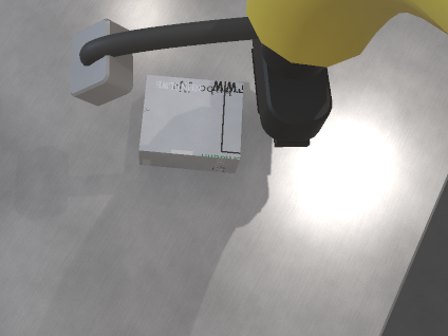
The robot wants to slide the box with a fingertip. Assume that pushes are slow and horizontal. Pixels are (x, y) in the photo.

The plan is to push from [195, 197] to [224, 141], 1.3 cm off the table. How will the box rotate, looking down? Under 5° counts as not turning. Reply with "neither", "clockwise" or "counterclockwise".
counterclockwise
